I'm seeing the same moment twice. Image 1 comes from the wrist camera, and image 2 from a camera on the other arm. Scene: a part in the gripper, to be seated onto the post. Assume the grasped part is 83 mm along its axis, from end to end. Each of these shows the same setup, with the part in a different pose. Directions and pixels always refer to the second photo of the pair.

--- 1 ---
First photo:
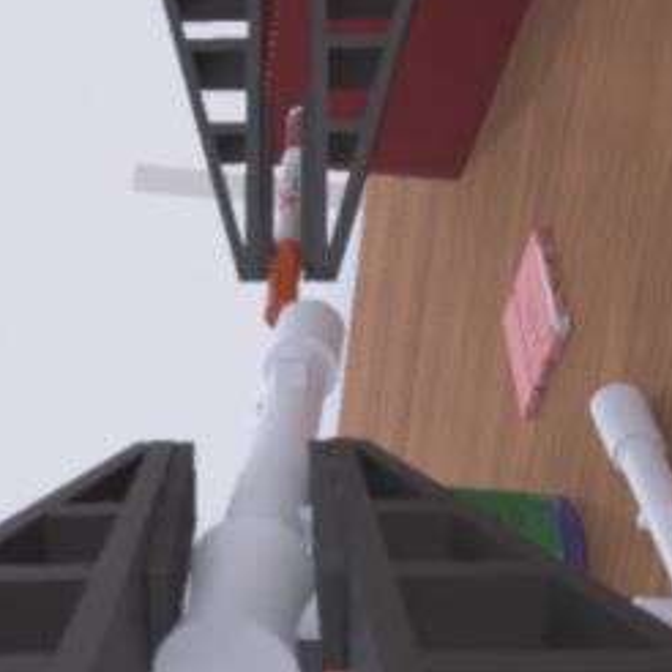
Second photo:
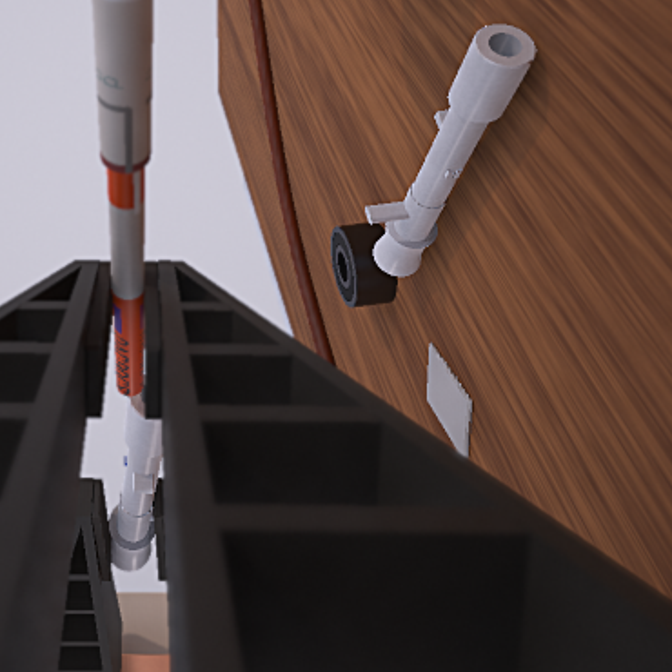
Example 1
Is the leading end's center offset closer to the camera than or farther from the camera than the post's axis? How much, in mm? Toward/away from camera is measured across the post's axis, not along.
Farther, 0.3 mm
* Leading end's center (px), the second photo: (154, 394)
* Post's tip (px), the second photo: (129, 383)
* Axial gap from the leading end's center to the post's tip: 5.0 mm

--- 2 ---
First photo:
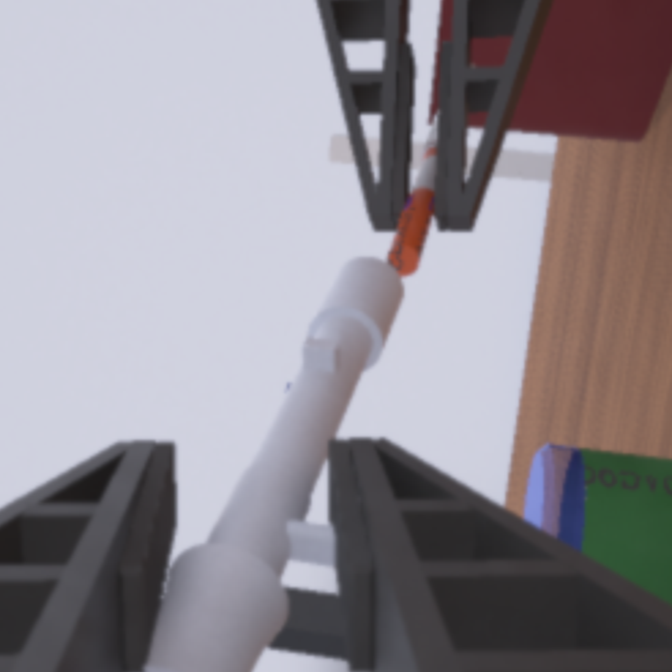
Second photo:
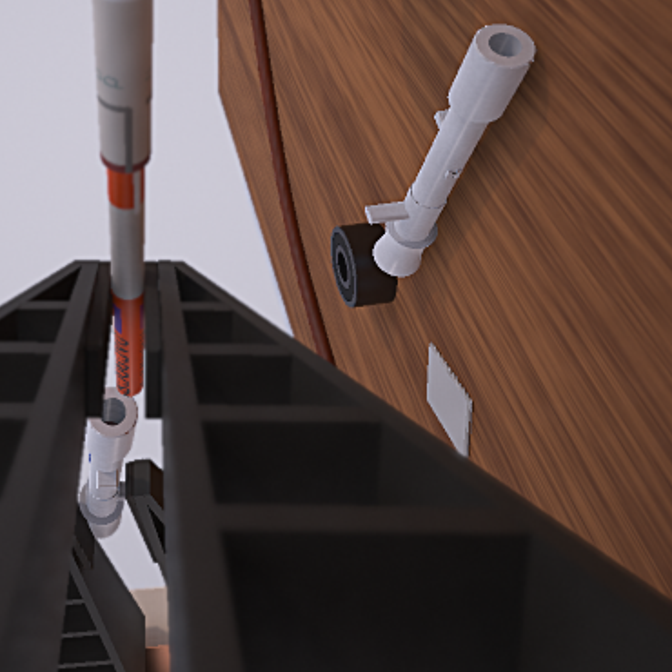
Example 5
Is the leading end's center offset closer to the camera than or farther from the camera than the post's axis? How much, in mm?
Farther, 0.2 mm
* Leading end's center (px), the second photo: (112, 411)
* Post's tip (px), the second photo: (129, 383)
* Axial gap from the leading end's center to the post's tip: 11.6 mm
